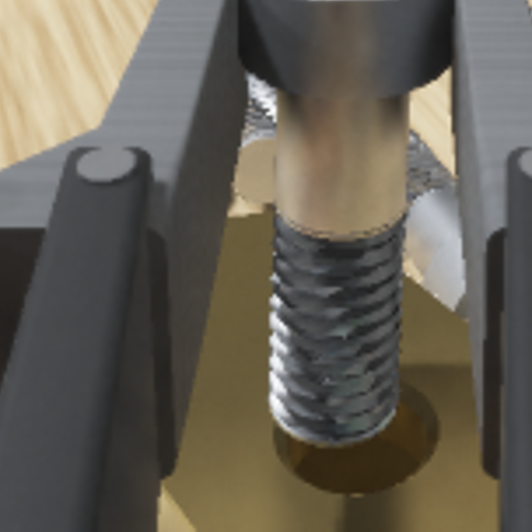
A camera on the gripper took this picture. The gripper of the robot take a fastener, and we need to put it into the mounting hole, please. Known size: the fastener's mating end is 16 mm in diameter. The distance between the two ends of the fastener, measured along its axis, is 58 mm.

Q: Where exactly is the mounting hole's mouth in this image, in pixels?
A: [356, 429]
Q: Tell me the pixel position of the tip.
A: [333, 403]
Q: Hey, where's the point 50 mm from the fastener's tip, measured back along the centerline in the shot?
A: [346, 13]
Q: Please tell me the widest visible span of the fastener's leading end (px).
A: 119 px
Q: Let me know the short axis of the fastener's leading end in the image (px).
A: 83 px
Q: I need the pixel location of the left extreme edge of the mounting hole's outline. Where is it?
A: [286, 433]
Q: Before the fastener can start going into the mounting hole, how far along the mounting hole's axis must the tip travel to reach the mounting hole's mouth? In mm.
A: 0.5 mm
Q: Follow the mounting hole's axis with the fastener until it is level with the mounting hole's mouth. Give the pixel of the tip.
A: [333, 407]
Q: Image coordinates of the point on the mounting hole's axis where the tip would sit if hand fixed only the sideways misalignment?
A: [356, 425]
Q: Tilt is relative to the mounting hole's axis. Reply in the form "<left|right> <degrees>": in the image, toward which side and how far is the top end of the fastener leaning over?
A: right 3
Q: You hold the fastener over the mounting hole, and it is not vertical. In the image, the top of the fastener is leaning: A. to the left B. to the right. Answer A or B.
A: B
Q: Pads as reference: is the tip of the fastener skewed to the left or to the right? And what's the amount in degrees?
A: left, 2 degrees
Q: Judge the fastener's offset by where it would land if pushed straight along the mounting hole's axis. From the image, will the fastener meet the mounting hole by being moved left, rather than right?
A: No
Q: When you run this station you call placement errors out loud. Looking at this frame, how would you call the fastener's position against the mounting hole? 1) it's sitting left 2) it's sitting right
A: 1
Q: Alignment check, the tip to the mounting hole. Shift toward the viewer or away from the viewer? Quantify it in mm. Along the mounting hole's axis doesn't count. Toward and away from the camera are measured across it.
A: toward, 3.8 mm
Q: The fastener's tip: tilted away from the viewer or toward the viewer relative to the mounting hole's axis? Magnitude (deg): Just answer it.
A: toward, 1 degree
